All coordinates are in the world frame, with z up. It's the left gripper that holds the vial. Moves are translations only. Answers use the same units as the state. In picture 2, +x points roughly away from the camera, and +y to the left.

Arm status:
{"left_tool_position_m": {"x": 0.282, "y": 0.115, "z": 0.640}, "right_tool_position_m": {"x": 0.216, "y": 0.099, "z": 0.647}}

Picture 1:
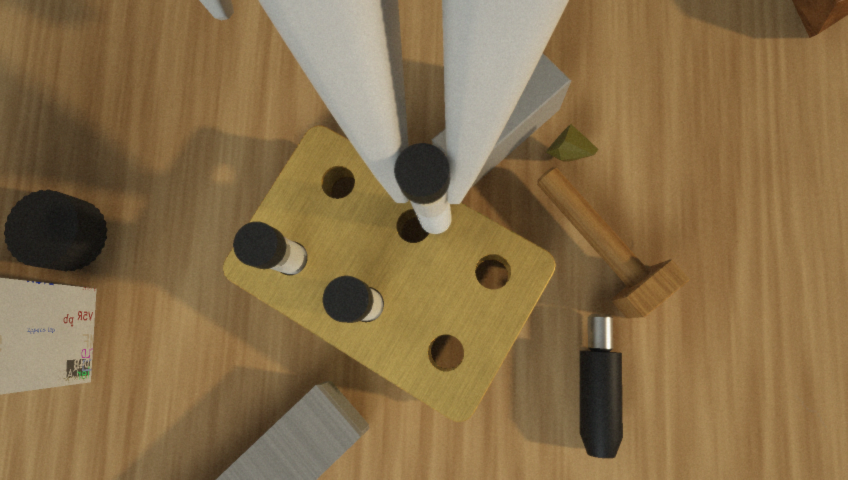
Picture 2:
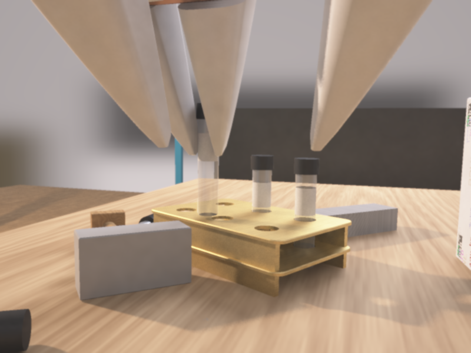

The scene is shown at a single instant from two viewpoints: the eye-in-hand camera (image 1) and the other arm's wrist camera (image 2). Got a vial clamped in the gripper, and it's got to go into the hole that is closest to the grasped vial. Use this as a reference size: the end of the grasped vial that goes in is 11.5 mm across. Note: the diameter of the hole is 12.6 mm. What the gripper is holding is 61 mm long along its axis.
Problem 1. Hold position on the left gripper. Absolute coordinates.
{"x": 0.282, "y": 0.115, "z": 0.640}
